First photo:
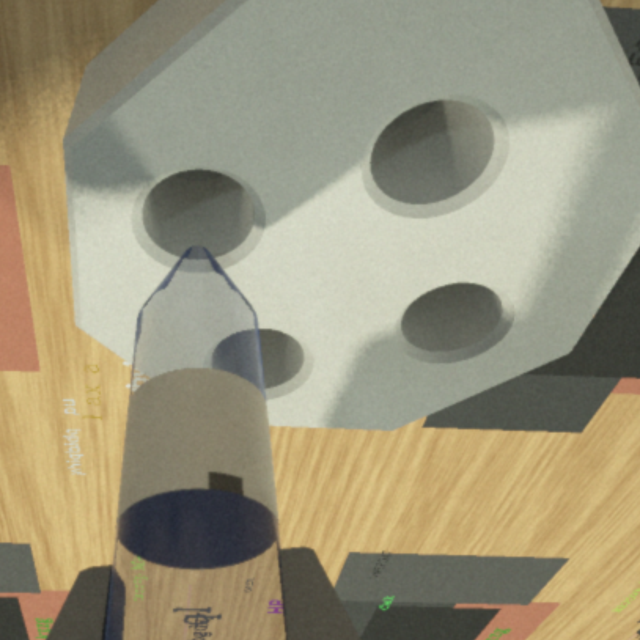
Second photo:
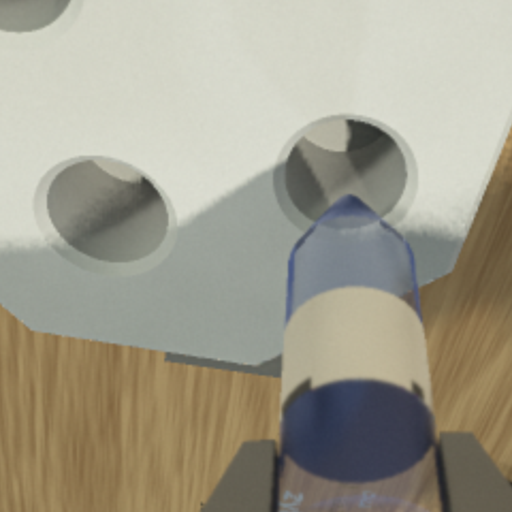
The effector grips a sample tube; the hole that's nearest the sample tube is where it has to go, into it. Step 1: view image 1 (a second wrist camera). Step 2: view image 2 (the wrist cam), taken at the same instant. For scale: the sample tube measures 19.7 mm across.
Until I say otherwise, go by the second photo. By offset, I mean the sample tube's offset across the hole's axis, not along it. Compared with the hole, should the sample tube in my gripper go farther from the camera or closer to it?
It should go farther from the camera.
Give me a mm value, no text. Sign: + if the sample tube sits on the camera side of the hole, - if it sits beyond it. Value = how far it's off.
0.7
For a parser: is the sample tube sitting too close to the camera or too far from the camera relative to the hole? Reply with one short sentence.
It is too close to the camera.
